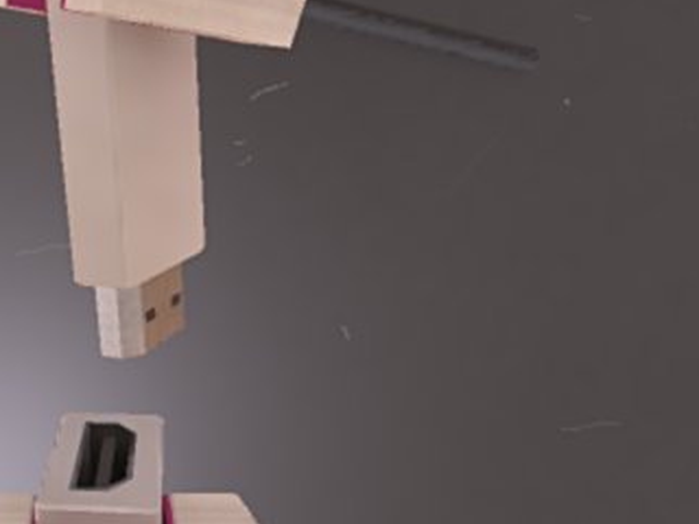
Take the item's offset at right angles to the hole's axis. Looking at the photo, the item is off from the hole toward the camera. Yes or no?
No
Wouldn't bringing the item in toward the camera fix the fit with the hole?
Yes
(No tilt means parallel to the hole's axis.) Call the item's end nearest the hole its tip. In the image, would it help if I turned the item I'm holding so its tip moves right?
No
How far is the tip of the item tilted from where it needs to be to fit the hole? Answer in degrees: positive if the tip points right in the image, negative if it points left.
+4.6°
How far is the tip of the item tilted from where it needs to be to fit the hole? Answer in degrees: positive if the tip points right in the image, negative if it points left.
+4.6°
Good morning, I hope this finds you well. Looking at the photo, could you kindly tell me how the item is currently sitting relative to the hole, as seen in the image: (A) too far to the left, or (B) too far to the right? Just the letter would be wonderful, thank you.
B
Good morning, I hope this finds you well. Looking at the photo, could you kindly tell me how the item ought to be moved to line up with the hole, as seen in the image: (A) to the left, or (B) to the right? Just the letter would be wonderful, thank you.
A
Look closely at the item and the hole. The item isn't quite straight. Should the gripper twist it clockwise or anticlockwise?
anticlockwise
